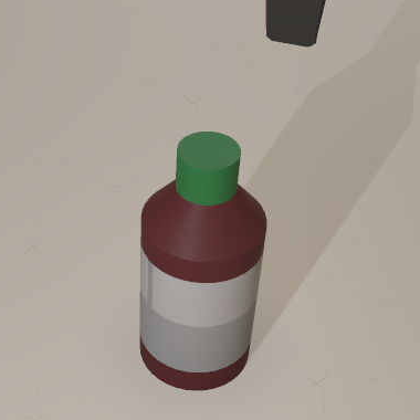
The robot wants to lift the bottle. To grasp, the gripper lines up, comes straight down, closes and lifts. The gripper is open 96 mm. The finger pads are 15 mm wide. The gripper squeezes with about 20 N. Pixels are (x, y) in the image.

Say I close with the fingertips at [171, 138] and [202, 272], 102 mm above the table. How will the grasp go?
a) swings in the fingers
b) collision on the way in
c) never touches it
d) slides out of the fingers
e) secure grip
e
